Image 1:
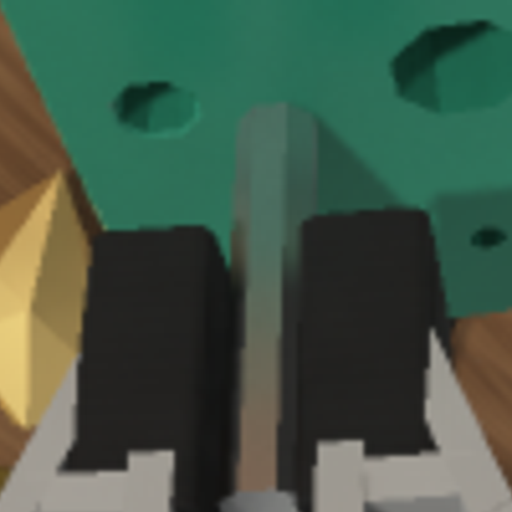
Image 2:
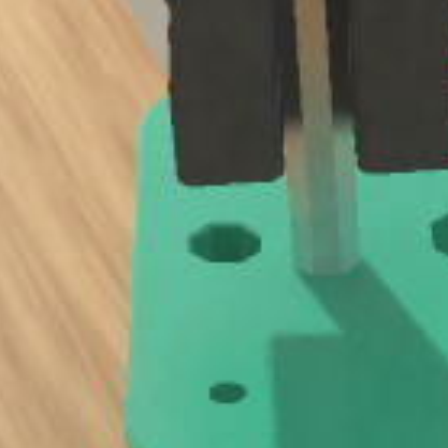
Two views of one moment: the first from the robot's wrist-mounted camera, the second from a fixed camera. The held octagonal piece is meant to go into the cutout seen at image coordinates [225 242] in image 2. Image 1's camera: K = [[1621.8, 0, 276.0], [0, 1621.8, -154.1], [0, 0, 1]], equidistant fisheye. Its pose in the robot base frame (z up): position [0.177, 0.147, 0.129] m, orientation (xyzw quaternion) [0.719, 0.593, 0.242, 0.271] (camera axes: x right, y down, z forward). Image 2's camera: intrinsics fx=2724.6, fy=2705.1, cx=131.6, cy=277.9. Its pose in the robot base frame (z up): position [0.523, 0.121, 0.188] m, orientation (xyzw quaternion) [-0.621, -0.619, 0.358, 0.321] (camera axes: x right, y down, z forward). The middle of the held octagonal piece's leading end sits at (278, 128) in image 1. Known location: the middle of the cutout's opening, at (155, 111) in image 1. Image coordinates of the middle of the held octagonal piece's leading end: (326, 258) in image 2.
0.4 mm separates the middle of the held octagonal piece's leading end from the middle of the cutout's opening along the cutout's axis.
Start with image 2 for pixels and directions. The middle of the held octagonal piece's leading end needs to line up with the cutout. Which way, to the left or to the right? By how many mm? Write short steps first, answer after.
Tip at (326, 258), cutout at (225, 242)
Gap along the axis ≈ 0.4 mm
Pushed straight in, it lands at (326, 261)
Its miss has a component of 100.2 px to the right
Scale that way ≈ 9.85 px/mm
Offset = 100.2 / 9.85 = 10.2 mm
Answer: 10.2 mm left

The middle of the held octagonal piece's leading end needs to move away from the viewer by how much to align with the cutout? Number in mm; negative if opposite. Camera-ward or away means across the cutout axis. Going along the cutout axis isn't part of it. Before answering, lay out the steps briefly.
Image 2: tip at (326, 258), cutout at (225, 242)
Image 1: tip at (278, 128), cutout at (155, 111)
Let g be the gap along the axis, d the offset away from image 2's camera, and s the offset to the right in image 2
s ≈ 10.2 mm
In image 2 it looks -2.0 mm out along the axis: 0.85 g + 0.53 d - 0.01 s = -2.0
In image 1 it looks 1.2 mm out along the axis: 0.79 g - 0.6 d - 0.15 s = 1.2
Solving: g = 0.3 mm, d = -4.1 mm
Answer: 4.1

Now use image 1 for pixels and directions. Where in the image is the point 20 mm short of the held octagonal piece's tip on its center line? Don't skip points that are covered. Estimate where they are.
(271, 319)

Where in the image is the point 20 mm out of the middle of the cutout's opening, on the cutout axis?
(150, 305)

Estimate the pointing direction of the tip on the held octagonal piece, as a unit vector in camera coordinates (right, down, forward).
[0.03, -0.66, 0.75]

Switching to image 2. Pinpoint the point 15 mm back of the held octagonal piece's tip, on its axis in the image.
(317, 127)

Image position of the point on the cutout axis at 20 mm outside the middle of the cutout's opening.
(220, 70)

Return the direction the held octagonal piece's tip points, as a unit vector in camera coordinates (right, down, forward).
[0.09, 0.86, 0.51]

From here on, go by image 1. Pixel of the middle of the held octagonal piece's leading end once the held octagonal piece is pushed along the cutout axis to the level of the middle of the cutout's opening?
(277, 124)
